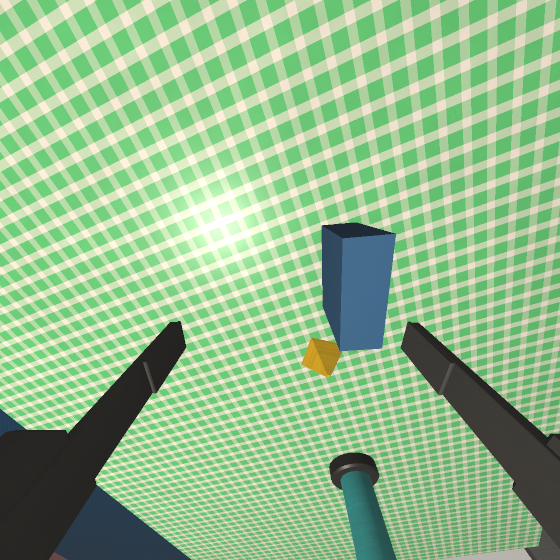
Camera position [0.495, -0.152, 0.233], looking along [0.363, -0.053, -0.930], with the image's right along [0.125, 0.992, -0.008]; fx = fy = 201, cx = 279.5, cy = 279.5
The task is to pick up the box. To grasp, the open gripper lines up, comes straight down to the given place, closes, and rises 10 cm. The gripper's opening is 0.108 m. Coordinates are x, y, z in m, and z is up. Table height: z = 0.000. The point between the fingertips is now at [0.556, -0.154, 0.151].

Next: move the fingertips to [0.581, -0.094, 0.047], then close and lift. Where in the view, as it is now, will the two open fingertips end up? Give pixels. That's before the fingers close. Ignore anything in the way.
[295, 284] and [403, 284]

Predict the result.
It's held firmly, and lifts cleanly.

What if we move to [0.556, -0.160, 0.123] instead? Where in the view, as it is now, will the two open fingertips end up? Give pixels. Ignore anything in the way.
[195, 307] and [367, 307]

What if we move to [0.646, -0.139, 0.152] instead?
[246, 447] and [414, 448]

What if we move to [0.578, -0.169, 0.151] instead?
[168, 370] and [370, 371]

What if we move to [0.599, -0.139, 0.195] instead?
[203, 502] and [501, 505]

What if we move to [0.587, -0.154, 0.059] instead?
[236, 301] and [346, 301]

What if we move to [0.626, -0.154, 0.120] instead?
[229, 384] and [371, 385]

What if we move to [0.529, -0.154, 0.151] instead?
[166, 284] and [409, 285]
